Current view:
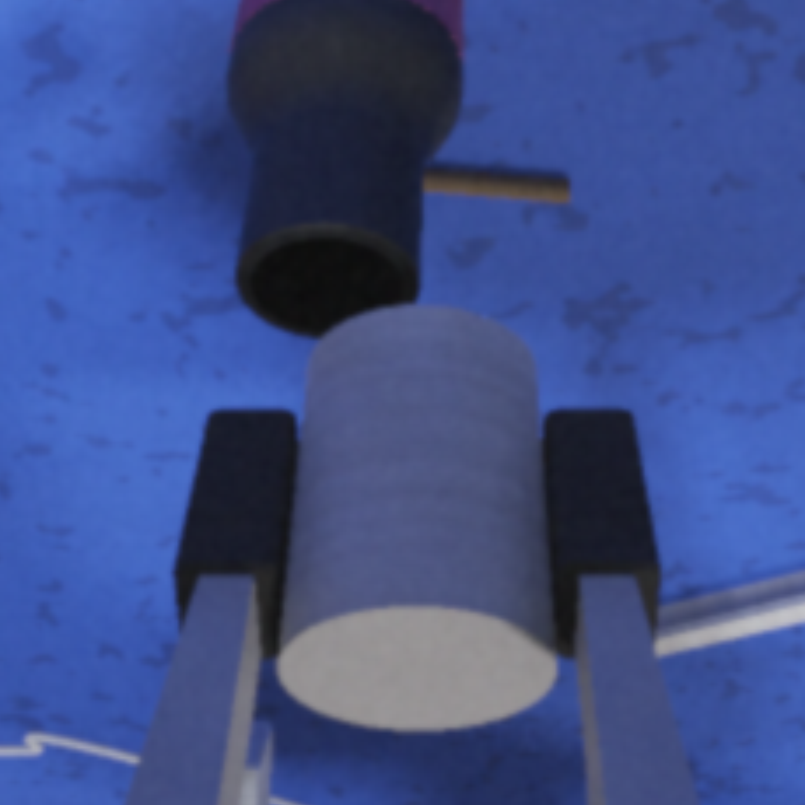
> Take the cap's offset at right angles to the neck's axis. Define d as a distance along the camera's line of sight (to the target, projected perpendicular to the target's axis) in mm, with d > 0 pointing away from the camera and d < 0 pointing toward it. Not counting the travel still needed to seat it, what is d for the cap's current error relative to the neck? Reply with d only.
5.7

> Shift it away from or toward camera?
Toward

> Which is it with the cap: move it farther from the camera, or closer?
Move it closer to the camera, 5.7 mm.

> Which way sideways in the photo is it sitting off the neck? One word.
right
